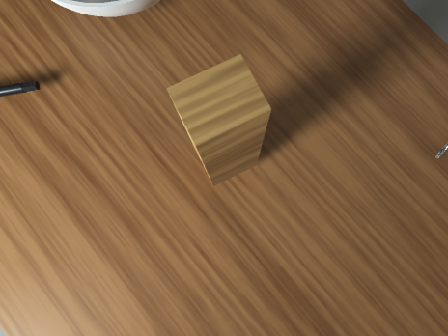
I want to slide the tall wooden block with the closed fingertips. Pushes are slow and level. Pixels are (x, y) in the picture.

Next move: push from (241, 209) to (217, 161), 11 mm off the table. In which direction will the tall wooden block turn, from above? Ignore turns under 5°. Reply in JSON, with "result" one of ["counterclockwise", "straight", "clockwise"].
{"result": "clockwise"}
